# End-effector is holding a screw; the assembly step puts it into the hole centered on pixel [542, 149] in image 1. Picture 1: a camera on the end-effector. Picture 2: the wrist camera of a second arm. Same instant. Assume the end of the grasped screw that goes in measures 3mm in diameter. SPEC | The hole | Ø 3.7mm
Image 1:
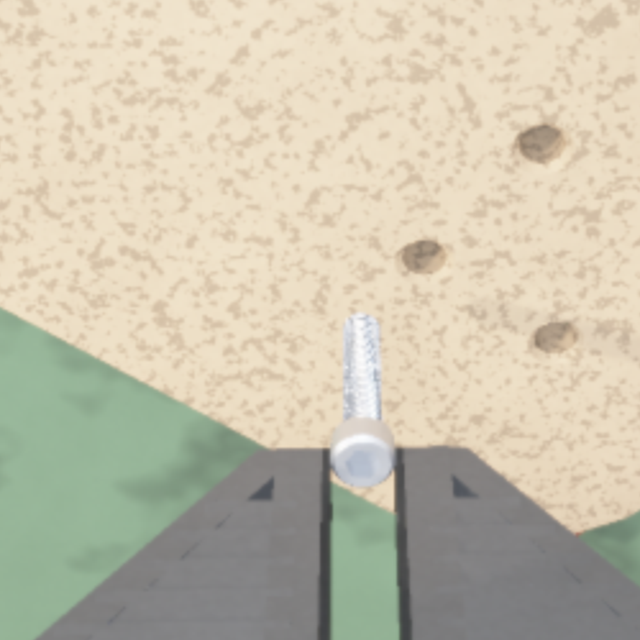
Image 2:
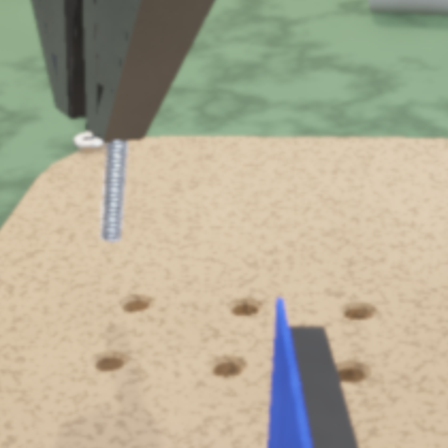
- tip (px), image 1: [361, 328]
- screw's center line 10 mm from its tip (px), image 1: [362, 399]
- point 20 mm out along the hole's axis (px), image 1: [562, 319]
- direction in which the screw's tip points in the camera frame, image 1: [-0.04, -0.58, 0.81]
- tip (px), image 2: [110, 238]
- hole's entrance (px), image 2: [244, 306]
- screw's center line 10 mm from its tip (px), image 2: [115, 166]
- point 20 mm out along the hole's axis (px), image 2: [238, 163]
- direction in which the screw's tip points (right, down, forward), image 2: [-0.08, 0.91, 0.41]
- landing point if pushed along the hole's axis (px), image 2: [115, 288]
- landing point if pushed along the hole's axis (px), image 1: [361, 267]

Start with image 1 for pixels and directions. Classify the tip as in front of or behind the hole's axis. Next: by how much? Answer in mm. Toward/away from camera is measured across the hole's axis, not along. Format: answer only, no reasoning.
11 mm behind

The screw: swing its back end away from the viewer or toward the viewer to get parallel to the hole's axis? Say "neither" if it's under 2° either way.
away

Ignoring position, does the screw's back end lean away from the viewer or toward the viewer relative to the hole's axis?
toward
